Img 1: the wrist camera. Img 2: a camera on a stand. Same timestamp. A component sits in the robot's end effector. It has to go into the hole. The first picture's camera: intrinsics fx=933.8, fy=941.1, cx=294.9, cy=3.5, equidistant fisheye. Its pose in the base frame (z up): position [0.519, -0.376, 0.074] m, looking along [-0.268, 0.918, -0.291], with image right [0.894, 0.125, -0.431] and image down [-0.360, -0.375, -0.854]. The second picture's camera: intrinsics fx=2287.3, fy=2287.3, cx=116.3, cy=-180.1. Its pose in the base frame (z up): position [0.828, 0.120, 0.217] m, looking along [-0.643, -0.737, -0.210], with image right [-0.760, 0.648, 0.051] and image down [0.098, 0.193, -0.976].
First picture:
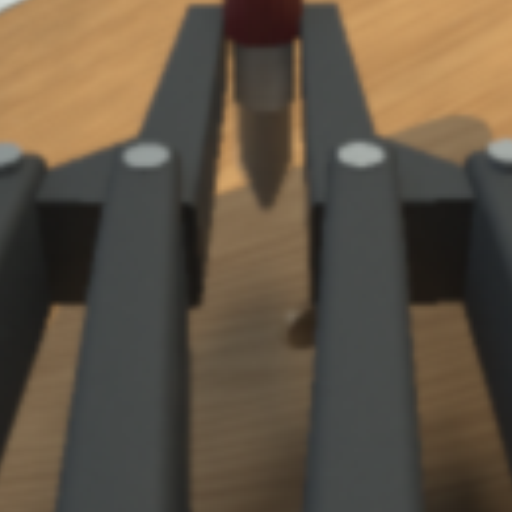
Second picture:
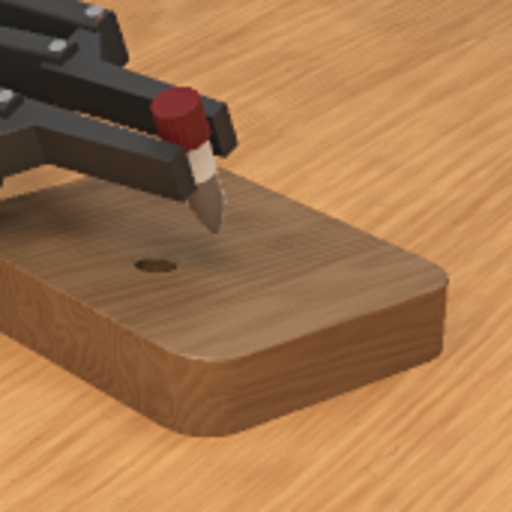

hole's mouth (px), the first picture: (315, 320)
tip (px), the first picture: (266, 209)
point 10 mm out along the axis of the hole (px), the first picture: (286, 272)
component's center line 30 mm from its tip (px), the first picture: (263, 35)
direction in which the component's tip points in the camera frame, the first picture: [0.00, 0.94, 0.34]
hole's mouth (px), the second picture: (155, 262)
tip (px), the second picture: (216, 233)
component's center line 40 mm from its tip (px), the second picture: (176, 105)
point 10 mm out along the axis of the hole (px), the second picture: (158, 224)
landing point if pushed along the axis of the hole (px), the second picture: (213, 280)
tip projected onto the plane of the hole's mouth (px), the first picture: (299, 265)

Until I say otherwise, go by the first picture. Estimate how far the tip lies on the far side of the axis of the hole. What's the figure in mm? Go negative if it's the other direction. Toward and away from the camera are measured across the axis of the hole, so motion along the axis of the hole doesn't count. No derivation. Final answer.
16.3

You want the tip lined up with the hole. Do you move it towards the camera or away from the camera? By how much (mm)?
towards, 16.3 mm

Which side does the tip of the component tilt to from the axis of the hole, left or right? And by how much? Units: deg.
left, 23.8 deg

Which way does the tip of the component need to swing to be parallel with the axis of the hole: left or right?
right

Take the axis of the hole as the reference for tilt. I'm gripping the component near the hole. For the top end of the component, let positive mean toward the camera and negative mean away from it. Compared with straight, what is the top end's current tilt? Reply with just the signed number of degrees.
9.1

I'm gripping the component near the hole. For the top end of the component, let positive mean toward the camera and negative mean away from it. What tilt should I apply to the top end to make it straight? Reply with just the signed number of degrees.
-9.1
